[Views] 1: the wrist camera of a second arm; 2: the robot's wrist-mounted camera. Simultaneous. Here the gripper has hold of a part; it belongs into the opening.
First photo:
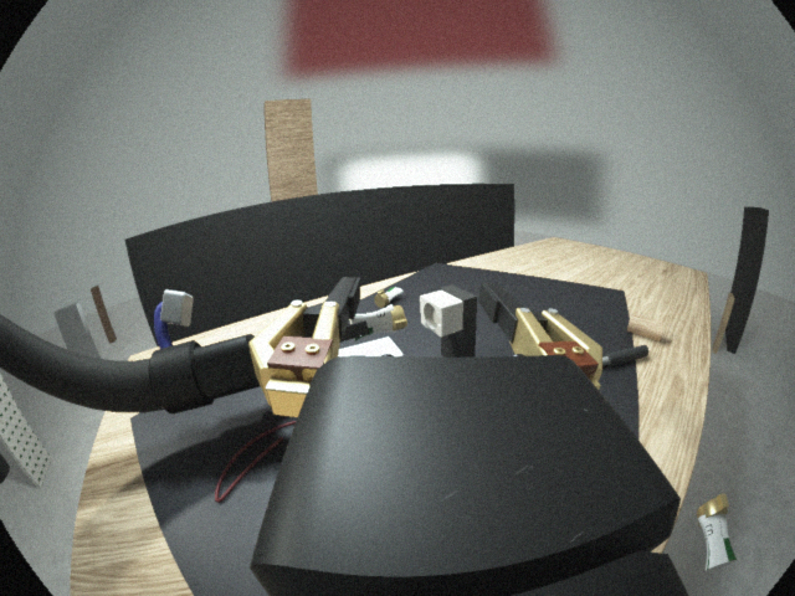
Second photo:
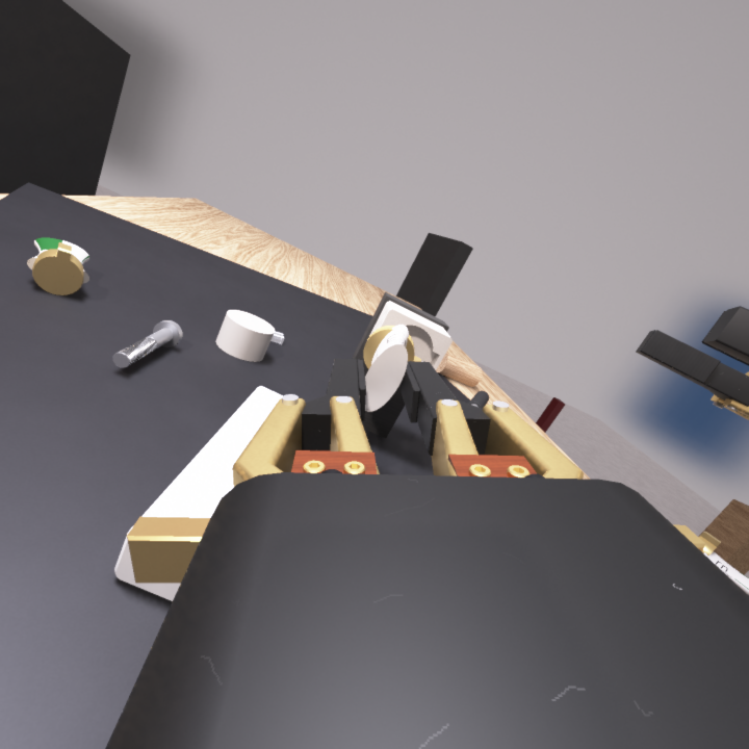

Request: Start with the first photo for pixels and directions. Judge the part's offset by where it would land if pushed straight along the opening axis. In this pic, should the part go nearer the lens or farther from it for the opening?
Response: Nearer

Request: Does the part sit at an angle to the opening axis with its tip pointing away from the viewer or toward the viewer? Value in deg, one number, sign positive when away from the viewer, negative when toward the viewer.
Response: -6.4

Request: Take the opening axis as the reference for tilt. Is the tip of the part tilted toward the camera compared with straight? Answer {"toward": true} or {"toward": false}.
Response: {"toward": true}

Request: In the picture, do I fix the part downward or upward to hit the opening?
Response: Fix it downward in the picture.

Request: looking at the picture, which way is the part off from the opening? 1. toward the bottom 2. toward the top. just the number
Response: 2

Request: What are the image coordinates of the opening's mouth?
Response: (430,316)

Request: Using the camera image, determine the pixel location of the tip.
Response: (401,316)

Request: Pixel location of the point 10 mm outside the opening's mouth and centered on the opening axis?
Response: (421,318)

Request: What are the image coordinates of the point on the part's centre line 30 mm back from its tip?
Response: (372,323)

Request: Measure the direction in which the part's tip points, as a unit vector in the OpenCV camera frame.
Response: [0.93, -0.19, 0.31]

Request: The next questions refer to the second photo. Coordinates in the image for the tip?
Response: (390,349)

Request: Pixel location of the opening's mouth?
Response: (408,348)

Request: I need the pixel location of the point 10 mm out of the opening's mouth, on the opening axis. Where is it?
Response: (410,354)

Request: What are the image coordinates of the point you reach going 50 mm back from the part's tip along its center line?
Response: (383,378)

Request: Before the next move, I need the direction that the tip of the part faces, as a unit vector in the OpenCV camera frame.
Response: [0.11, -0.30, 0.95]

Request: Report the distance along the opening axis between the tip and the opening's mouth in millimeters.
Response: 24 mm

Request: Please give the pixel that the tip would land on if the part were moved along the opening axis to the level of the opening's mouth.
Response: (387,336)

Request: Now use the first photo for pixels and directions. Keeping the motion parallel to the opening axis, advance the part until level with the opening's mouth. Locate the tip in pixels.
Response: (423,310)
